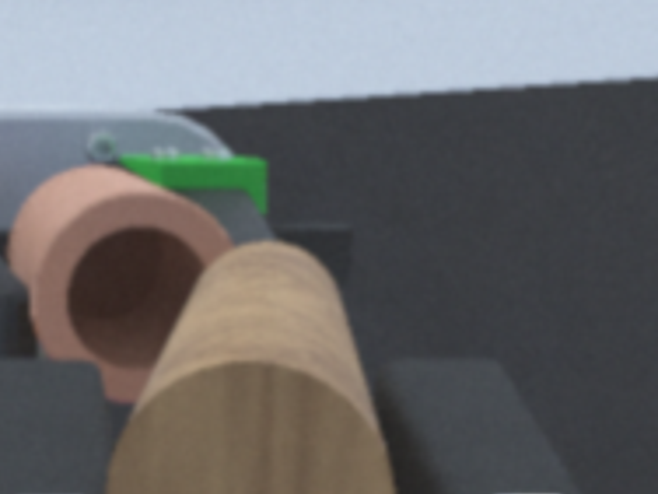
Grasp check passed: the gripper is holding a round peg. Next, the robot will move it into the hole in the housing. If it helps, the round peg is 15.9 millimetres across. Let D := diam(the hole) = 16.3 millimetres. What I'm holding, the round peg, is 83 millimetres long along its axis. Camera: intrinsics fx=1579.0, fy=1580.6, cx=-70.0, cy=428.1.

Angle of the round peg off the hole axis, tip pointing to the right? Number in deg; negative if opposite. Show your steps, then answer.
Tip at (264, 316)
50 mm back along its center line: (256, 398)
If it were straight, that would be at (402, 413)
The difference has a component of 142.4 px to the left
At about 13.15 px/mm, that's 142.4 / 13.15 = 10.8 mm
Its tail end leans asin(10.8 / 50) = 12° that way, so its tip points to the right
So: 12
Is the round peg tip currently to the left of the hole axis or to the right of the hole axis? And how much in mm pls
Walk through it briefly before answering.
Tip at (264, 316), hole at (138, 298)
Gap along the axis ≈ 8.4 mm
Pushed straight in, it lands at (248, 305)
Its miss has a component of 110.0 px to the right
Scale that way ≈ 8.94 px/mm
Offset = 110.0 / 8.94 = 12.3 mm
So: Right, 12.3 mm
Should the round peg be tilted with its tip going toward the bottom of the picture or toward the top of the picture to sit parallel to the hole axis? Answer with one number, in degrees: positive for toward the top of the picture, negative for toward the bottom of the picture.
1
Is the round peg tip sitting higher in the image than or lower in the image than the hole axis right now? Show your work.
Tip at (264, 316), hole at (138, 298)
Gap along the axis ≈ 8.4 mm
Pushed straight in, it lands at (248, 305)
Its miss has a component of 7.2 px toward the bottom of the picture
Scale that way ≈ 8.9 px/mm
Offset = 7.2 / 8.9 = 0.8 mm
So: Lower
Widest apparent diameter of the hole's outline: 147 px
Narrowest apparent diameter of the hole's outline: 142 px
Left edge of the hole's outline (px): (66, 298)
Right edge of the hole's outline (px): (211, 298)
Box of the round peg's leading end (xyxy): [189, 242, 340, 389]
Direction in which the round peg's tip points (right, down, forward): [0.21, -0.19, 0.96]
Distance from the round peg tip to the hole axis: 12.3 mm
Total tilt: 13°
